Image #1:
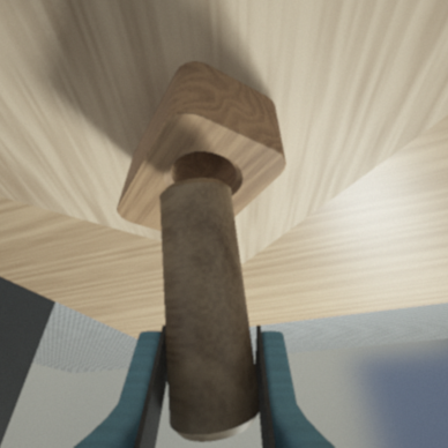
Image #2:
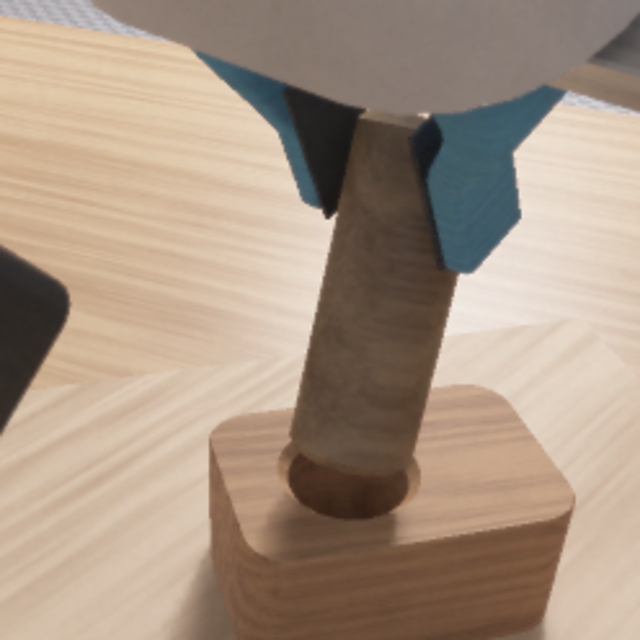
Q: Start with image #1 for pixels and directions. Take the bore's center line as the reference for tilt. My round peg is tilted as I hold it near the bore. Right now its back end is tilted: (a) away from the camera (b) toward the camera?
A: a

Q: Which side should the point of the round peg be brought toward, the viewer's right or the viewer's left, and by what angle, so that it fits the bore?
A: The viewer's right, 10°

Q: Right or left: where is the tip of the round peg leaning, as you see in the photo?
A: left

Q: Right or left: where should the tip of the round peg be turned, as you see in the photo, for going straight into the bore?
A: right

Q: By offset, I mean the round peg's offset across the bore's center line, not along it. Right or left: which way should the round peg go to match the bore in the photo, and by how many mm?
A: Right, 2.5 mm

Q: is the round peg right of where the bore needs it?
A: no

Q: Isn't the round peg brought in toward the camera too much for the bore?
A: Yes

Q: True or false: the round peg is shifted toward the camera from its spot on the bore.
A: True
